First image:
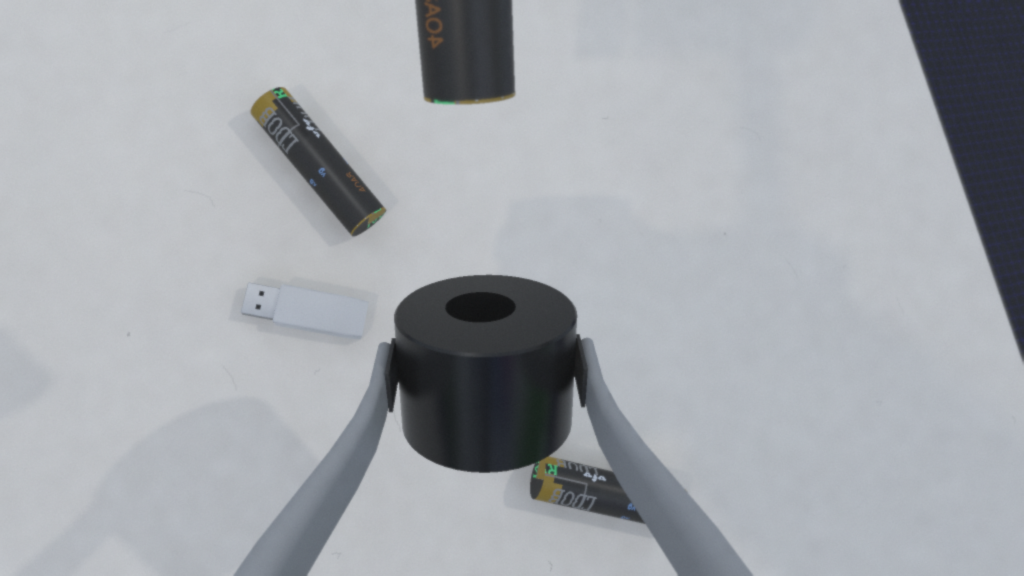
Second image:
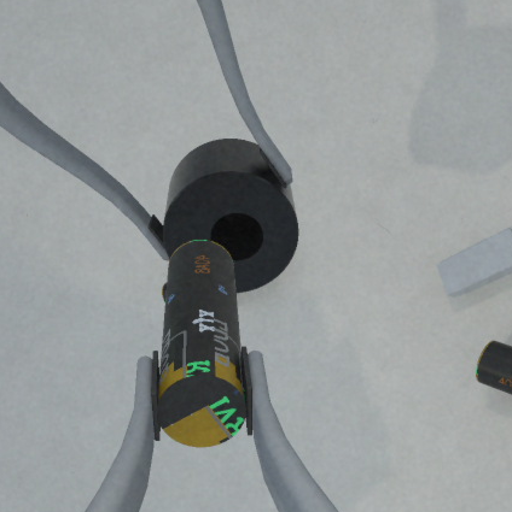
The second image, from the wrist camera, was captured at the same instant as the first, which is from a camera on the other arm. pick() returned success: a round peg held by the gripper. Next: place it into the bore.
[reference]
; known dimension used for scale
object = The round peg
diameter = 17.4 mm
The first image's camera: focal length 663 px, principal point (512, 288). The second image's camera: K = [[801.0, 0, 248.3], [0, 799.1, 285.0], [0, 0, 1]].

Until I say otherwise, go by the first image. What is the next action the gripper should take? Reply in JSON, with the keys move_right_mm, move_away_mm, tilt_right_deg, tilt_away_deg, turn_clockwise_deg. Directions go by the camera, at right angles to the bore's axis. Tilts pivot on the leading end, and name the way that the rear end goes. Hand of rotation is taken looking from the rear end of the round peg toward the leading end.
{"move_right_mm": 1.5, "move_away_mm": 19.7, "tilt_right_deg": 2, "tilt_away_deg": 1, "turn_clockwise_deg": 0}
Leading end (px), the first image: (469, 96)
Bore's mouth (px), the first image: (480, 306)
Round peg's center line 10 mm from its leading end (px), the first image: (466, 40)
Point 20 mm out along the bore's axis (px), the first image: (479, 230)
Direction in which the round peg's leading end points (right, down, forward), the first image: [0.04, 0.91, 0.42]
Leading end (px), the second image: (201, 269)
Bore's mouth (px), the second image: (236, 237)
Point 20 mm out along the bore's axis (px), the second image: (237, 265)
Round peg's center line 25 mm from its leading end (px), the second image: (201, 316)
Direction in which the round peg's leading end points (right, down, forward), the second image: [-0.05, -0.46, 0.89]
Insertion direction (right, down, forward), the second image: [-0.03, -0.49, 0.87]
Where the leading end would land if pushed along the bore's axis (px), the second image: (205, 190)
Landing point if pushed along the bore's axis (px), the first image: (474, 344)
